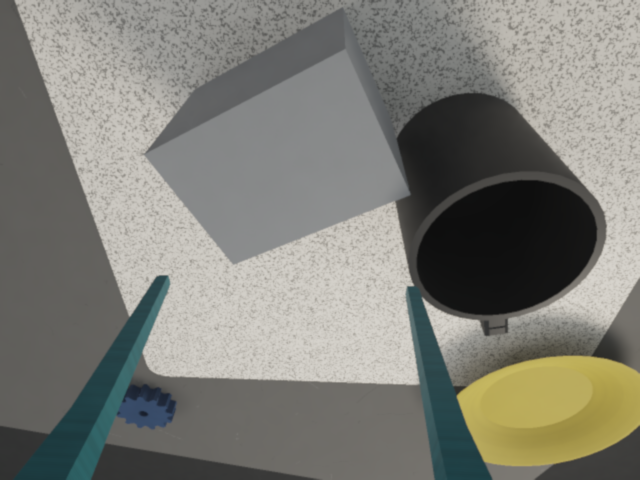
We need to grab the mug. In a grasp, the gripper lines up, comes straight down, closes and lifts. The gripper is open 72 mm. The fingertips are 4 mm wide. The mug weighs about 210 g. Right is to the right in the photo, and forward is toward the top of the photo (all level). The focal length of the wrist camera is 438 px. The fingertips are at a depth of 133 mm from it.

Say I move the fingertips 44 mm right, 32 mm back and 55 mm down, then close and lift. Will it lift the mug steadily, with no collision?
Yes.

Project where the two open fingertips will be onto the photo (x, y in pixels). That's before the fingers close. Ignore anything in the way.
[319, 251] and [480, 258]
